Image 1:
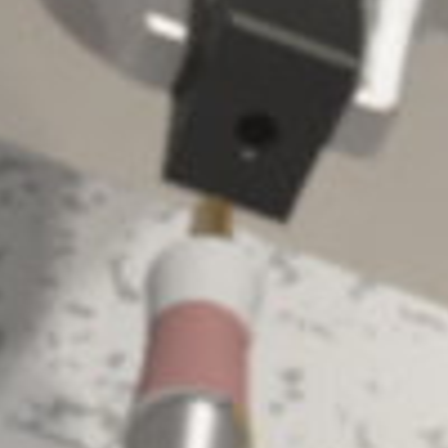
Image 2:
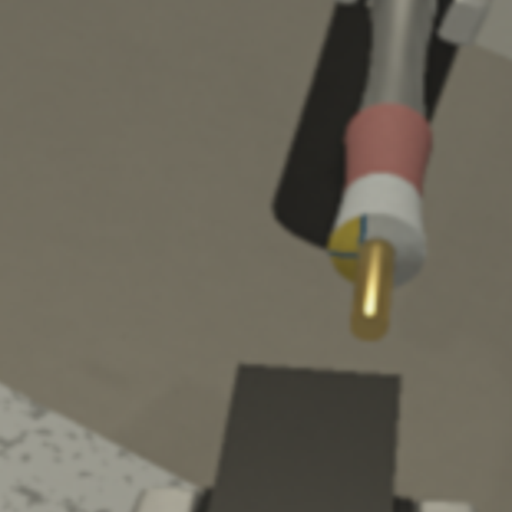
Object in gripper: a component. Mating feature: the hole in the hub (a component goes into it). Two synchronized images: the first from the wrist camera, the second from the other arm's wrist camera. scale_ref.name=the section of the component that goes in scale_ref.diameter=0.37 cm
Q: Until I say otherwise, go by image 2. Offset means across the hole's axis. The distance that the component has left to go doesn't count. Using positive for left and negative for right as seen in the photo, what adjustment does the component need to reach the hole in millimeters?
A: +3.4 mm
